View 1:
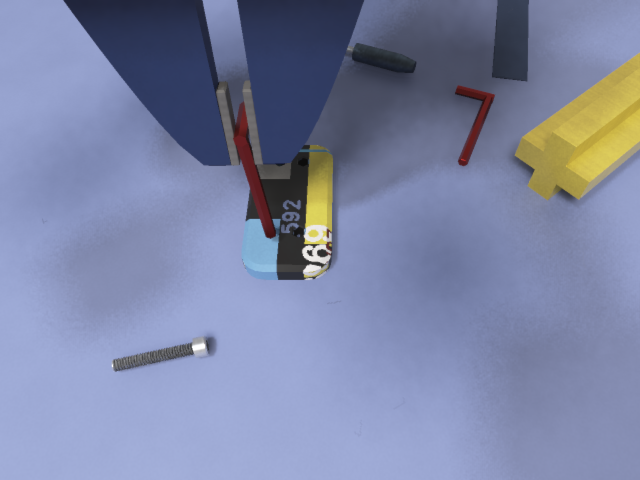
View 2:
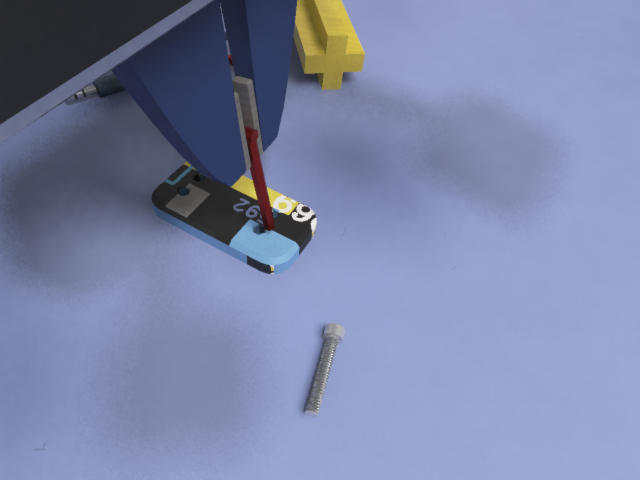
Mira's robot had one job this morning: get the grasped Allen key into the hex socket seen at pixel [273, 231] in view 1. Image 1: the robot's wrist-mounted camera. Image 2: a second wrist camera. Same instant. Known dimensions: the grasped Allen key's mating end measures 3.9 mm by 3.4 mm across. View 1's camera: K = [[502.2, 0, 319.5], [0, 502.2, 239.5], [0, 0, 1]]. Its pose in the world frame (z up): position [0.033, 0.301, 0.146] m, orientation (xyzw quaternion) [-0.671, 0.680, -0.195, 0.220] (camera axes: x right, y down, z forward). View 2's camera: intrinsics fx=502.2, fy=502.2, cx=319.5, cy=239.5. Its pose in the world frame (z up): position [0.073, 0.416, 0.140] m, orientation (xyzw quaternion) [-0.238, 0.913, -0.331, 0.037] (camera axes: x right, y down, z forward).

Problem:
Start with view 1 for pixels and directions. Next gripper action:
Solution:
Tilt the grasped Allen key's tail end 4° right and 8° toward the camera, pivoting on its bottom. Shift the grasped Allen key 1 mm right and 4 mm away from the camera. Then guide it straight in.
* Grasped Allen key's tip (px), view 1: (271, 235)
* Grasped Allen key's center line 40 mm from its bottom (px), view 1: (241, 137)
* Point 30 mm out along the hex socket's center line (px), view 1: (261, 171)
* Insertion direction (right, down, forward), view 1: [0.04, 0.56, 0.83]
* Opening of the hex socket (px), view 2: (259, 229)
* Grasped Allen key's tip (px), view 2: (269, 227)
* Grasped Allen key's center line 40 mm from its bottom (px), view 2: (248, 135)
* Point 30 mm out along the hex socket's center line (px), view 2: (258, 164)
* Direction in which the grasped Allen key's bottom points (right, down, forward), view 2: [0.06, 0.60, 0.80]
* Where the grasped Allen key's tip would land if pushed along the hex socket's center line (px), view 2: (269, 234)
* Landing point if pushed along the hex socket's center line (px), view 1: (272, 241)
